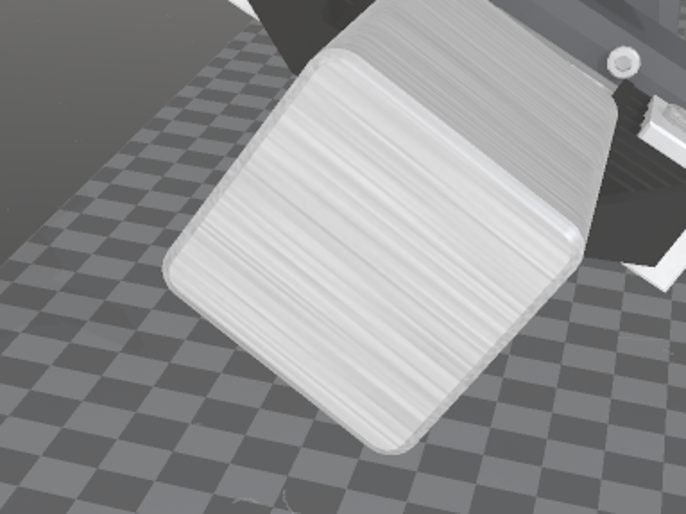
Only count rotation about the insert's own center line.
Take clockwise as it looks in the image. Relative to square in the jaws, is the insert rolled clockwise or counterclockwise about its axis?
clockwise

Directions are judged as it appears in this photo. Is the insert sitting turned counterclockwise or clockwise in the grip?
clockwise

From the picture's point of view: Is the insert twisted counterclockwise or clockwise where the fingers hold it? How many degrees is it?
clockwise, 4.3°
